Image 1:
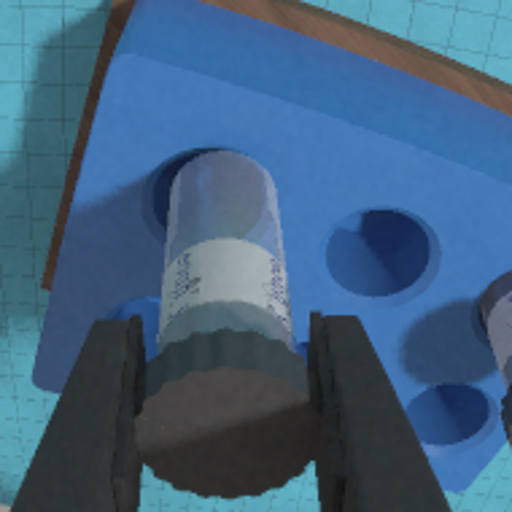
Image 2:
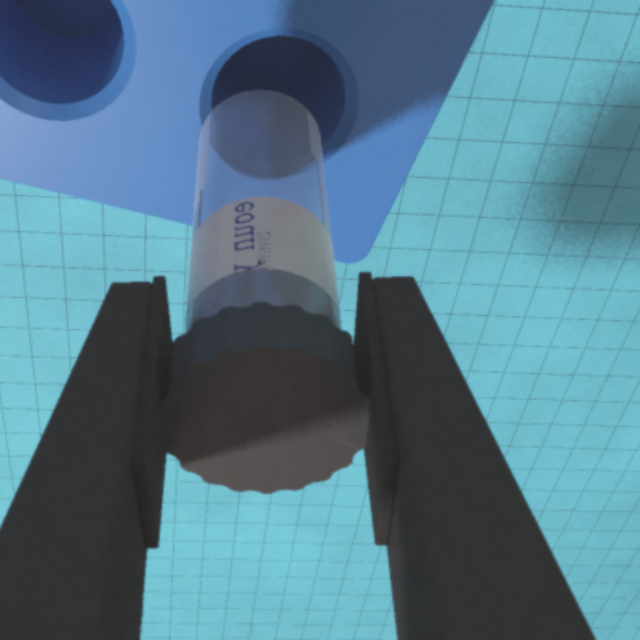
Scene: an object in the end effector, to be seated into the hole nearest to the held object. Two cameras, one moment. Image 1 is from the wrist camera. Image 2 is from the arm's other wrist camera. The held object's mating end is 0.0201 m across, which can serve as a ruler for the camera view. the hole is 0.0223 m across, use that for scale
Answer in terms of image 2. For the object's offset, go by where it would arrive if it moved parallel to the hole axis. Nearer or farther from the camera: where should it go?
nearer
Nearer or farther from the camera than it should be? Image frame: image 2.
farther
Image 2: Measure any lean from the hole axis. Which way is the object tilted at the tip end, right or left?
Right
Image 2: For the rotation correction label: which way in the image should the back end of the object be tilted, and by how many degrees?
Right, 2°
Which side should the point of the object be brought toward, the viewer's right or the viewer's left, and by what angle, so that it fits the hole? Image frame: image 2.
The viewer's left, 2°
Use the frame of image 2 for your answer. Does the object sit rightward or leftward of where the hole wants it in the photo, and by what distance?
Leftward, 3.8 mm
